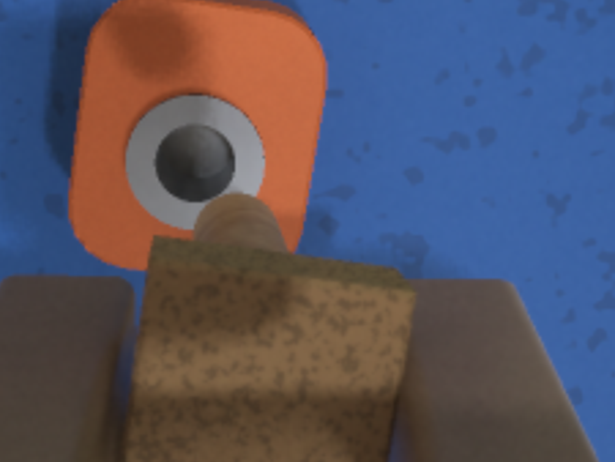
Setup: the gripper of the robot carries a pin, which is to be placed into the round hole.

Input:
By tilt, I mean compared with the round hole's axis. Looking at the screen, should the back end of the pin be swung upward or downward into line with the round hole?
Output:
downward
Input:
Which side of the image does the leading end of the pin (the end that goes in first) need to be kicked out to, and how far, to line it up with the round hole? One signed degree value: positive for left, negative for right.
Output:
-1.7°
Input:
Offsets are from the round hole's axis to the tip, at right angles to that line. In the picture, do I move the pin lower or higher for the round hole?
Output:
Move it higher in the picture.
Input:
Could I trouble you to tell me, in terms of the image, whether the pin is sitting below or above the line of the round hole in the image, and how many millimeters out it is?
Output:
Below, 1.9 mm
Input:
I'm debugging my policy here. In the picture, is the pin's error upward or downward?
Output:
Downward
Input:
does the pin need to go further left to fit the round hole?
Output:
yes
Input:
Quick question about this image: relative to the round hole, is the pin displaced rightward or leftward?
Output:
It's displaced rightward.
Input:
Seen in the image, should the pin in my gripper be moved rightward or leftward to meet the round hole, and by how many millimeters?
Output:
Leftward, 7.5 mm
